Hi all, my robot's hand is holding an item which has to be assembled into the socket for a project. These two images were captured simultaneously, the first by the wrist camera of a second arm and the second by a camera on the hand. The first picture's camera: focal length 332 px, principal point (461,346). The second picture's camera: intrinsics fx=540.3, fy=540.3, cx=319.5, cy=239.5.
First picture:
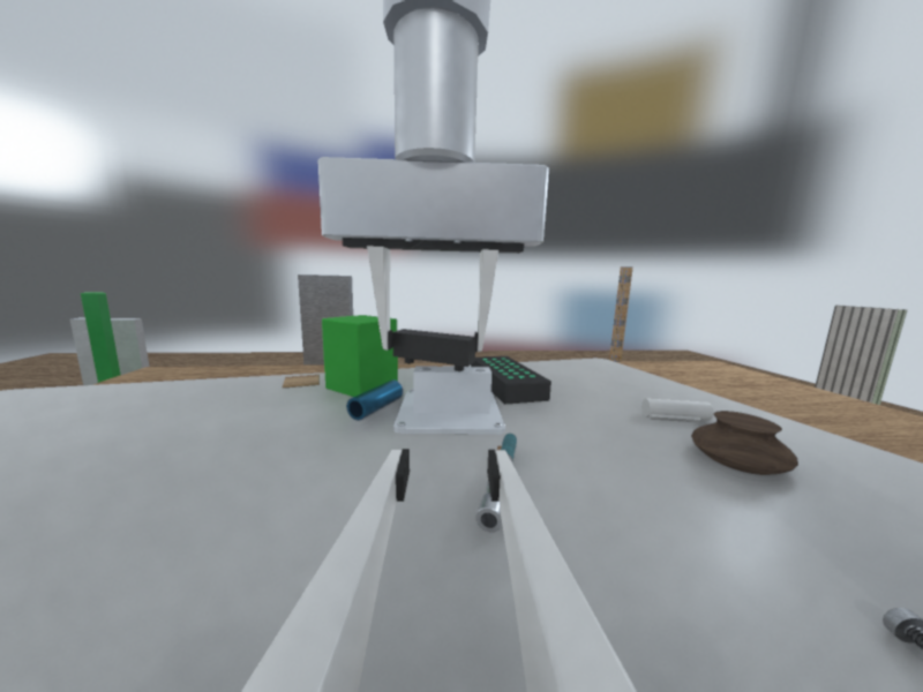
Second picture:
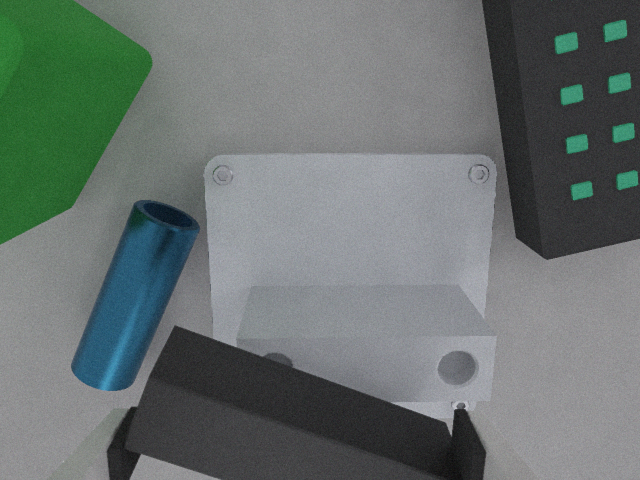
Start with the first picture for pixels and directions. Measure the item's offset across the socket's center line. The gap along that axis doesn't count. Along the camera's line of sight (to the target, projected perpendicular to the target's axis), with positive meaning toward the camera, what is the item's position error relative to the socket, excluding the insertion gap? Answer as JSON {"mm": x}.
{"mm": 2.6}

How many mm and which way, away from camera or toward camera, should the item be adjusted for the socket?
2.6 mm away from the camera.

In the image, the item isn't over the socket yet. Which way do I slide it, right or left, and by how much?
Right, 15.4 mm

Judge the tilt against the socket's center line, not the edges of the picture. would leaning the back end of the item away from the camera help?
yes

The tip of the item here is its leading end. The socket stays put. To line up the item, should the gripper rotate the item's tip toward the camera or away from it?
Rotate the tip 3° toward the camera.
